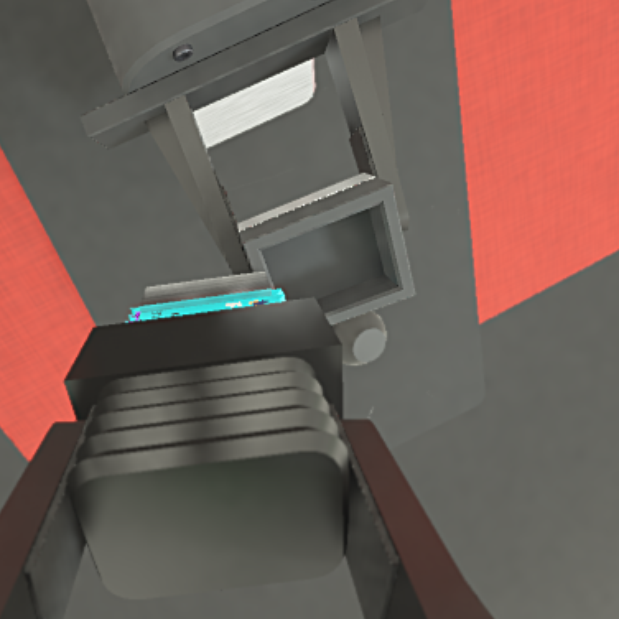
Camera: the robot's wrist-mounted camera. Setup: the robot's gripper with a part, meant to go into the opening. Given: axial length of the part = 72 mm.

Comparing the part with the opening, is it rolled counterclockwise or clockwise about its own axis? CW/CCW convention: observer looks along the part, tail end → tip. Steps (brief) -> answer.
Across its tip, its midline runs from (158, 324) to (265, 310)
Matched to the opening, that would run from (162, 336) to (262, 298)
So it's rolled about 14° clockwise
=> Clockwise
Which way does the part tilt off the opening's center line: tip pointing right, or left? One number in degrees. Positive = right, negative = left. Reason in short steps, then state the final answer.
Tip at (211, 317)
50 mm back along its center line: (213, 429)
If it were straight, that would be at (211, 430)
The difference has a component of 2.0 px right
At about 5.65 px/mm, that's 2.0 / 5.65 = 0.4 mm
Its tail end leans asin(0.4 / 50) = 0° that way
=> 0
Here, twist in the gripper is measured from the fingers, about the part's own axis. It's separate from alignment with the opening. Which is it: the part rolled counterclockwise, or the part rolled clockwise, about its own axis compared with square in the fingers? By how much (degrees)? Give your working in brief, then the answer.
Across its tip, its midline runs from (158, 324) to (265, 310)
Square in the fingers, that would run from (157, 317) to (265, 317)
So it's rolled about 8° counterclockwise
=> Counterclockwise, 8°
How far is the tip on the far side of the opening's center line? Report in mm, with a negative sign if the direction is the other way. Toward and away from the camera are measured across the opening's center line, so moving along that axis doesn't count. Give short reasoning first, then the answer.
Tip at (211, 317), opening at (332, 270)
Gap along the axis ≈ 0.9 mm
Pushed straight in, it lands at (211, 316)
Its miss has a component of 4.9 px farther from the camera
Scale that way ≈ 3.5 px/mm
Offset = 4.9 / 3.5 = 1.4 mm
=> 1.4
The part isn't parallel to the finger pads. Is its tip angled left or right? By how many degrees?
Left, 1°
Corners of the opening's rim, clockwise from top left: (261, 251), (380, 204), (399, 288), (289, 328)
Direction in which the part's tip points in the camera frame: [-0.04, -0.45, 0.89]
